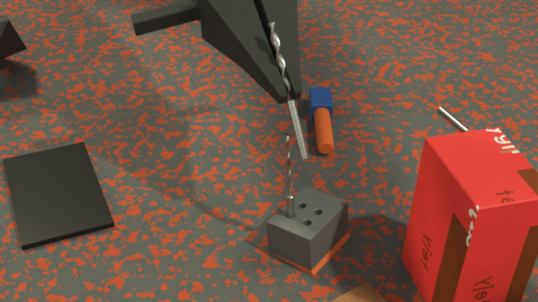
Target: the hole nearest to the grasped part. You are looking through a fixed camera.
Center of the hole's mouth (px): (307, 222)
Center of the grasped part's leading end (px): (304, 158)
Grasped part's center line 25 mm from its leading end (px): (291, 106)
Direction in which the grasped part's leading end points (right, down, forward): [0.25, 0.94, 0.22]
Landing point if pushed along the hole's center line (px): (307, 222)
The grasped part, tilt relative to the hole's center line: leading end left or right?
Right
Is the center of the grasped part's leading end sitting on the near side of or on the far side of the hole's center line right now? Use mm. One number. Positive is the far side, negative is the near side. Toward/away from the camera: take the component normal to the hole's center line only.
0.0
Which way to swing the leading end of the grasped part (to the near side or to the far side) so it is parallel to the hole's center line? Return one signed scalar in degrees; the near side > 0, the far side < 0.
-20
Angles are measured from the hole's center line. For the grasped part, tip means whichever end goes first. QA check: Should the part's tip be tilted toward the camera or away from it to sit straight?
The tip should be tilted 20° away from the camera.
